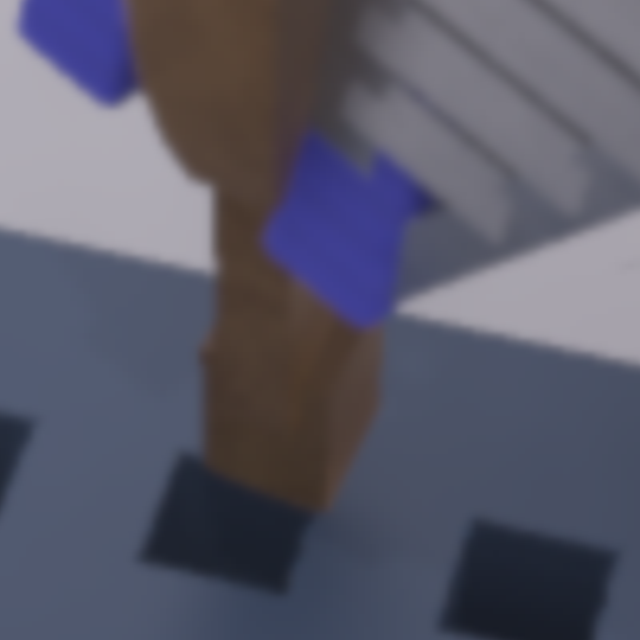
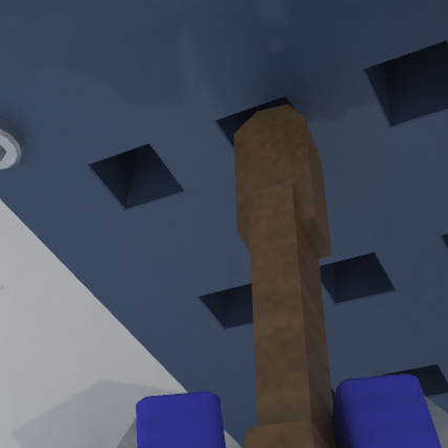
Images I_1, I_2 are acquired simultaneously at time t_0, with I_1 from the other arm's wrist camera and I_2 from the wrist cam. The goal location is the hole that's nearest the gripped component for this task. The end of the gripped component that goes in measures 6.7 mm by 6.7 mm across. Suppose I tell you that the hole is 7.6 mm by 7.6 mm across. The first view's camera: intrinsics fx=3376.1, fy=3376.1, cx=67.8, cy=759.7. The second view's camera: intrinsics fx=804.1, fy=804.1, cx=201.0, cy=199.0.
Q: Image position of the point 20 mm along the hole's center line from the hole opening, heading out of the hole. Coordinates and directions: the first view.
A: x=243, y=242
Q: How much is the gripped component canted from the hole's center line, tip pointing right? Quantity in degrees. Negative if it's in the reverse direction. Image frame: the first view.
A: 2
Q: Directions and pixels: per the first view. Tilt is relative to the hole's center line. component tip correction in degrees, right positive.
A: -2
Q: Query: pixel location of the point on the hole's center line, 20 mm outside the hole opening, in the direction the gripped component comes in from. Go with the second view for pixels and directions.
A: x=259, y=295
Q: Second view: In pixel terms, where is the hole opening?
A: x=266, y=136
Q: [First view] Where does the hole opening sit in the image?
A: x=231, y=520
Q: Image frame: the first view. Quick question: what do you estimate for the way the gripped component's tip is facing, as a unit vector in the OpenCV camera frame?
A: [0.05, 0.44, 0.89]
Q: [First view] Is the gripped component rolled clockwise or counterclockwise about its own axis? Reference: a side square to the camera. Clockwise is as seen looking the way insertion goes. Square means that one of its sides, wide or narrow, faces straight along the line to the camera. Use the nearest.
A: Clockwise
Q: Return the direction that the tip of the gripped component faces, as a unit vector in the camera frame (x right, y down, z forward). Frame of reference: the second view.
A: [0.00, -0.82, 0.57]
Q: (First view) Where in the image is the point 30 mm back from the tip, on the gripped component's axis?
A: x=295, y=115
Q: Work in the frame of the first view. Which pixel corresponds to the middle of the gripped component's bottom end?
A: x=292, y=475
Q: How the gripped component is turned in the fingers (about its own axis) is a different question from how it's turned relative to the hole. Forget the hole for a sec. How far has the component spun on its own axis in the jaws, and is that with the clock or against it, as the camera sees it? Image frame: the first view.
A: 20 degrees against the clock
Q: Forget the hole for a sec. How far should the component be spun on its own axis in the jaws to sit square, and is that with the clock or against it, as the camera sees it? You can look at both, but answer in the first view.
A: 20 degrees with the clock
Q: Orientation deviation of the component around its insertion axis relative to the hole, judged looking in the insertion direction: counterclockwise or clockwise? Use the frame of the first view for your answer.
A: clockwise
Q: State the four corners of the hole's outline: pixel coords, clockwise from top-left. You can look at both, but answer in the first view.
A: x=180, y=450, x=322, y=482, x=284, y=593, x=138, y=559
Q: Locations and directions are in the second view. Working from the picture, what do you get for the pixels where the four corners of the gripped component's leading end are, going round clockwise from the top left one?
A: x=257, y=111, x=287, y=104, x=295, y=123, x=265, y=130
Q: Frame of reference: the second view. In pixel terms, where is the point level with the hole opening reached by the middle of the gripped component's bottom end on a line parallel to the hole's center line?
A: x=276, y=109
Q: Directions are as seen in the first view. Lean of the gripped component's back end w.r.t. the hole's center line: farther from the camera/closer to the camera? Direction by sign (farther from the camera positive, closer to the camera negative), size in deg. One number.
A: -10
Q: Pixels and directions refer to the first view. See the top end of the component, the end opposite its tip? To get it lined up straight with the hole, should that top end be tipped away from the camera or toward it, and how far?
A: Away from the camera, 10 degrees.
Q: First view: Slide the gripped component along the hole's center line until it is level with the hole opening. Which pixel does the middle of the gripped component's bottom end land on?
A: x=290, y=490
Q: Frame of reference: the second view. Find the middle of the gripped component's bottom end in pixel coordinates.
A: x=276, y=117
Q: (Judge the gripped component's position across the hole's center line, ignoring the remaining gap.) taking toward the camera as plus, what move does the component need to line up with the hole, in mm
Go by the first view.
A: +2.2 mm
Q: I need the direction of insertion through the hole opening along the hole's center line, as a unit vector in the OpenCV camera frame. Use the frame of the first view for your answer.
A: [0.01, 0.59, 0.81]
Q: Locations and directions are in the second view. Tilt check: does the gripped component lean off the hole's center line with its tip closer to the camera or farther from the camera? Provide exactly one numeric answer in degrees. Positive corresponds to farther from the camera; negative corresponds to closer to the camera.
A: -9
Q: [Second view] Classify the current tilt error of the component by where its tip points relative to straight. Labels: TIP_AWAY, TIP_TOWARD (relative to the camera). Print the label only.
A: TIP_TOWARD
